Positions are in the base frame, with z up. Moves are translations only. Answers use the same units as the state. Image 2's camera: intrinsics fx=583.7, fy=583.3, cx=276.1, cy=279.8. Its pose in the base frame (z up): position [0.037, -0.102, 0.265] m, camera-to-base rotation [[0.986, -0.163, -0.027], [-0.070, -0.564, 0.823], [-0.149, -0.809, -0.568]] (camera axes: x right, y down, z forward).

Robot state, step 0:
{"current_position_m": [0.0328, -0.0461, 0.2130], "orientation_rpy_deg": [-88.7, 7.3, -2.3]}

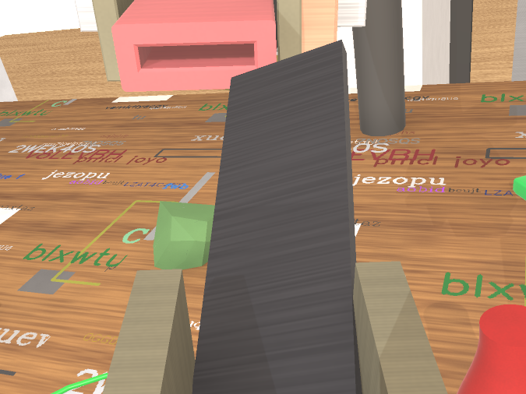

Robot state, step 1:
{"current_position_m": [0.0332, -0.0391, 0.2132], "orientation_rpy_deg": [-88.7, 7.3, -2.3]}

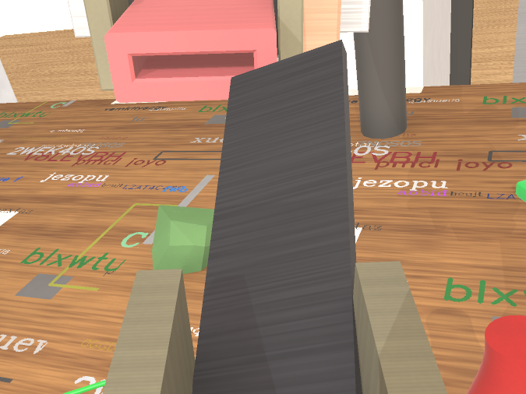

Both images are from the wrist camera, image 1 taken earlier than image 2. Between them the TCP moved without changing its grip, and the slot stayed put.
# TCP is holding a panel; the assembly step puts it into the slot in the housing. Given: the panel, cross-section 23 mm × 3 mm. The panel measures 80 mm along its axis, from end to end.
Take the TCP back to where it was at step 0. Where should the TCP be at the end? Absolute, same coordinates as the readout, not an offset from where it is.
[0.0328, -0.0461, 0.2130]
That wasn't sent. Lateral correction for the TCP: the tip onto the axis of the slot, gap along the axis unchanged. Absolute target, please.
[0.0144, -0.0382, 0.2143]
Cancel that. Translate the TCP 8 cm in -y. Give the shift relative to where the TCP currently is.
[0.0000, -0.0800, 0.0000]
